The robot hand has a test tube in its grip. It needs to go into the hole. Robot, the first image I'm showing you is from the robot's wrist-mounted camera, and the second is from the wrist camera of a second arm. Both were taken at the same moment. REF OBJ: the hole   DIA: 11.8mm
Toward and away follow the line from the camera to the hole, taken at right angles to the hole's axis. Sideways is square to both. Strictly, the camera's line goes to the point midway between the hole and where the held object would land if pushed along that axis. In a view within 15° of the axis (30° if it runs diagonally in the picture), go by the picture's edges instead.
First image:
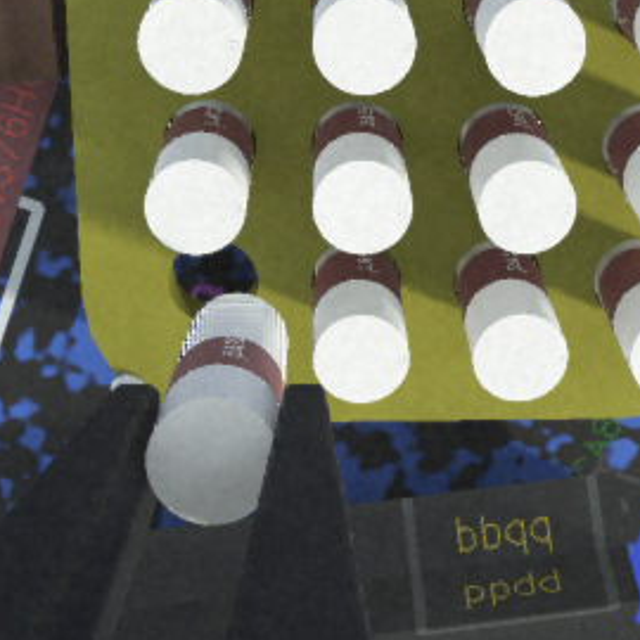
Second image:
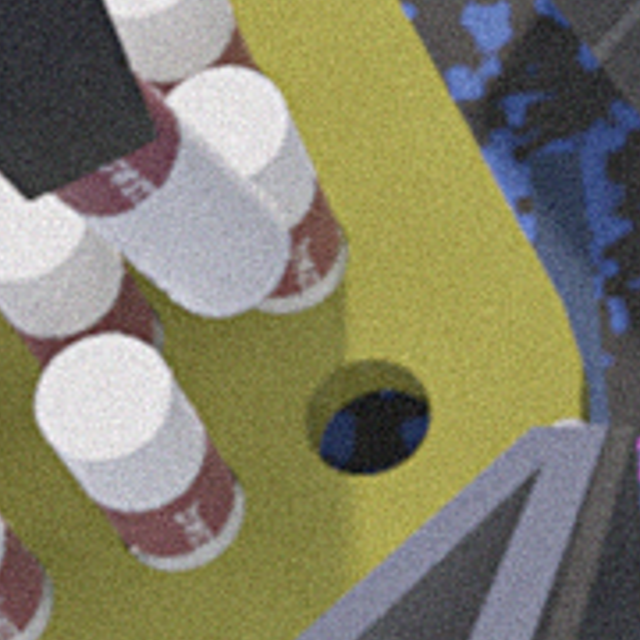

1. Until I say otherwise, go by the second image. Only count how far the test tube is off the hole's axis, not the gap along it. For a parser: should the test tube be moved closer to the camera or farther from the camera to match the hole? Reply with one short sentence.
It should be moved closer to the camera.
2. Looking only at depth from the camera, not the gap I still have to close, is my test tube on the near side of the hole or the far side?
It's on the far side.
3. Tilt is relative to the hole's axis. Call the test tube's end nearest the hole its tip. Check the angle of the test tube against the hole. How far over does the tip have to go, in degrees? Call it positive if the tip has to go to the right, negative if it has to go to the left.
-10.7°
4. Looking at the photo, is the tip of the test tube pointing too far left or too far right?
It's pointing too far right.
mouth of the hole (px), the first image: x=213, y=282
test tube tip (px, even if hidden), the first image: x=238, y=339
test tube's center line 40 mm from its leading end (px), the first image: x=216, y=445
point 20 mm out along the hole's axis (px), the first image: x=202, y=344
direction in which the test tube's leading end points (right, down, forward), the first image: [-0.08, -0.15, 0.99]
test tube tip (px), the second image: x=230, y=256
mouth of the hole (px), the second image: x=367, y=417
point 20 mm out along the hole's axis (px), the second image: x=321, y=322
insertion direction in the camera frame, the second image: [0.05, 0.36, 0.93]
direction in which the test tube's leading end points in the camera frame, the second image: [0.22, 0.27, 0.94]
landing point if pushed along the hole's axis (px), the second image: x=305, y=396
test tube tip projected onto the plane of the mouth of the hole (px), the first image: x=248, y=251
